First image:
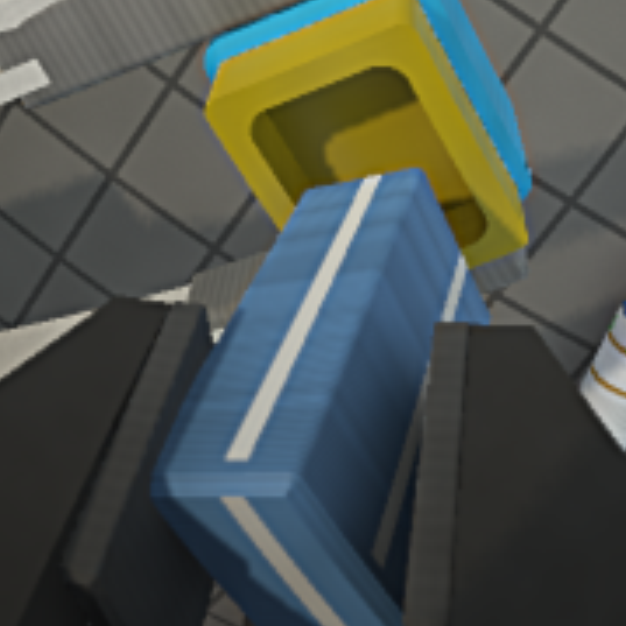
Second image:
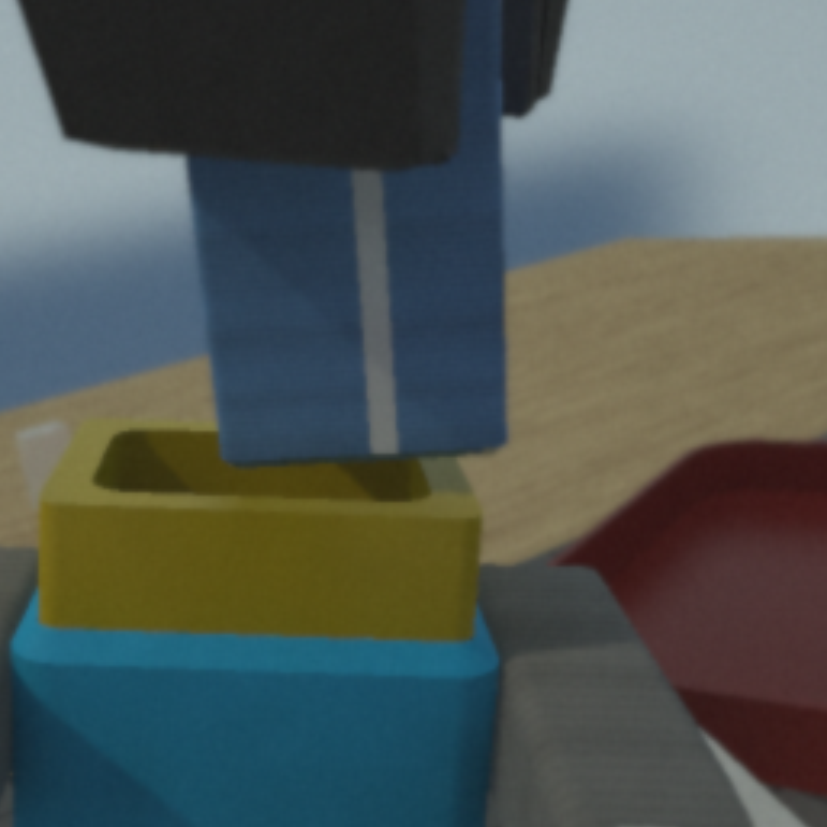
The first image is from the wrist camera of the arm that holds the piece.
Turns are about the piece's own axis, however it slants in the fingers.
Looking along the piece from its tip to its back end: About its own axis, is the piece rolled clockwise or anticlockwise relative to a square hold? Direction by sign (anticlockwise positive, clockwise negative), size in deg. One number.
-19
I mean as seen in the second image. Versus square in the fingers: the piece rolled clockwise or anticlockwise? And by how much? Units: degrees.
anticlockwise, 19°
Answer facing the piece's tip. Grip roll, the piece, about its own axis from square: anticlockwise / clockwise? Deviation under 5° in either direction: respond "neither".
clockwise
